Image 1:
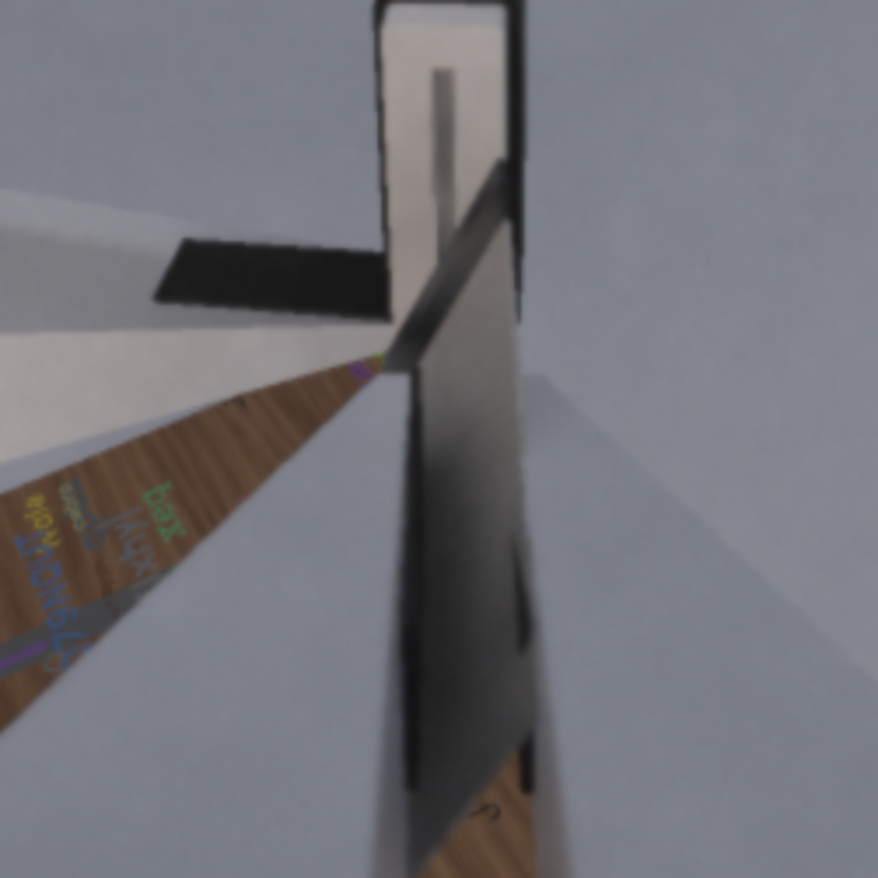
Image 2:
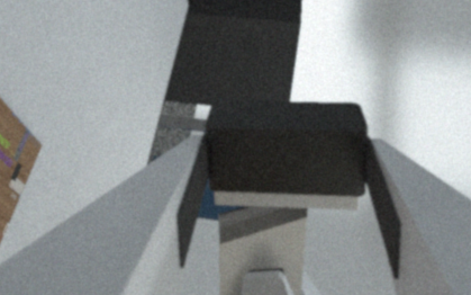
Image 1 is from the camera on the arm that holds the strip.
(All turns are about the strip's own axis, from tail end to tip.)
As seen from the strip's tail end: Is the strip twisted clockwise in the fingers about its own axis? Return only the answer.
Yes
